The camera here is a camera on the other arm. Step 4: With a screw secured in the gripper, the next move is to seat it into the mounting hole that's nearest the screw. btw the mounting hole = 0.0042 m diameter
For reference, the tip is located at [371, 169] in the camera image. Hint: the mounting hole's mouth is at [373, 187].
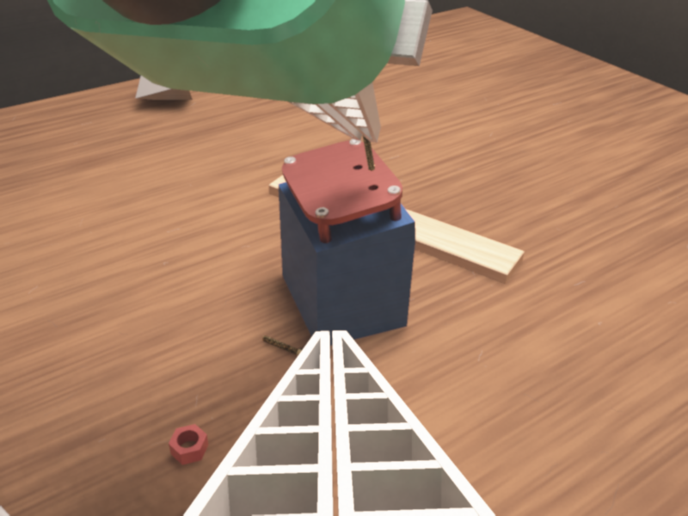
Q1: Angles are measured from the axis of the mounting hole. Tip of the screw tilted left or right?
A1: Right
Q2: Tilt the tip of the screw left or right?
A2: Left
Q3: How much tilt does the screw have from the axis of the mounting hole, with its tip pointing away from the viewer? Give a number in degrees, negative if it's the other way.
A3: -2
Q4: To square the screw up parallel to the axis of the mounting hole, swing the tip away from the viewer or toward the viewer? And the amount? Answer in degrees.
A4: Away, 2°
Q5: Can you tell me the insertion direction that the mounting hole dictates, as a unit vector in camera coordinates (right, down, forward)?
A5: [0.10, 0.77, 0.63]
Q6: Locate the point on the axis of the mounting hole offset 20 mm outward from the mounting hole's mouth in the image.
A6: [369, 146]
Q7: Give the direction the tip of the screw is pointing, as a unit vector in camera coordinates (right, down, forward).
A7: [0.17, 0.78, 0.60]
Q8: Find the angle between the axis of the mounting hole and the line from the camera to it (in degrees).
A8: 56°
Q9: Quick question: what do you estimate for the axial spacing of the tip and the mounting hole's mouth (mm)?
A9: 9.1 mm
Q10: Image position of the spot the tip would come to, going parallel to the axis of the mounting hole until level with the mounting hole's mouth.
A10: [373, 187]
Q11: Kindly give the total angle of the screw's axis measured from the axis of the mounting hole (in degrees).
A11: 4°
